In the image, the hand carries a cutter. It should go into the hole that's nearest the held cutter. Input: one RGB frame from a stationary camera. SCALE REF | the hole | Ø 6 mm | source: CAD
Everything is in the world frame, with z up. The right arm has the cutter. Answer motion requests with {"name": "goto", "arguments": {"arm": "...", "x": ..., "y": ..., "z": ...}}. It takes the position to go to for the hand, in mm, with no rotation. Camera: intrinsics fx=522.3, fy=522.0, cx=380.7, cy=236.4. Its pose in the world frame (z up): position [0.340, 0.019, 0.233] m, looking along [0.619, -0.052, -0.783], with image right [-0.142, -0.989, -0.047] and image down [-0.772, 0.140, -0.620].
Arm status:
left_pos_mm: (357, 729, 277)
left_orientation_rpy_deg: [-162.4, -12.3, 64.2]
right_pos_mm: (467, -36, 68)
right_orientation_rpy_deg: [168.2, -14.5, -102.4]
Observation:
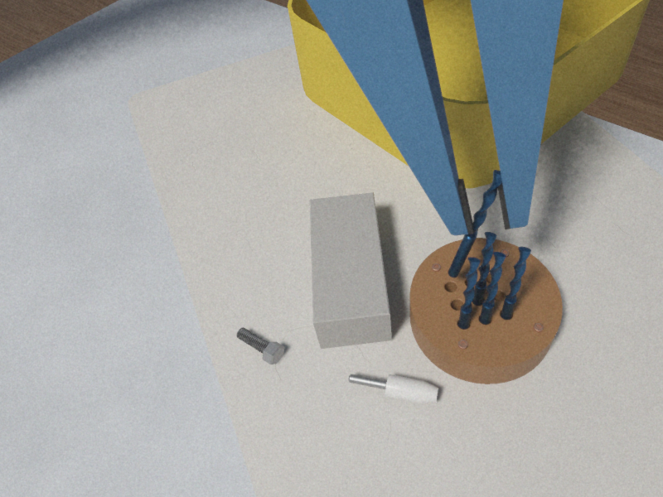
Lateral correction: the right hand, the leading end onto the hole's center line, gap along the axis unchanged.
{"name": "goto", "arguments": {"arm": "right", "x": 469, "y": -36, "z": 68}}
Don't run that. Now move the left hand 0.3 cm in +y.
{"name": "goto", "arguments": {"arm": "left", "x": 357, "y": 732, "z": 277}}
